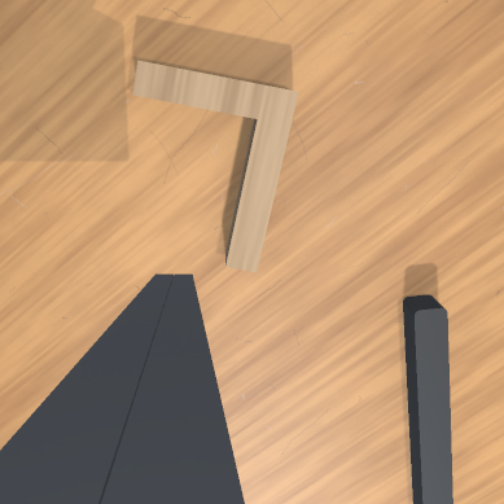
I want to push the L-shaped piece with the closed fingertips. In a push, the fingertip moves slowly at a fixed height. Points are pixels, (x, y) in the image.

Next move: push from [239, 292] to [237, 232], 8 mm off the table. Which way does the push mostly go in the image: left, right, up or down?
up

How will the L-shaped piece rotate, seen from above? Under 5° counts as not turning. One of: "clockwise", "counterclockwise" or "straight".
straight
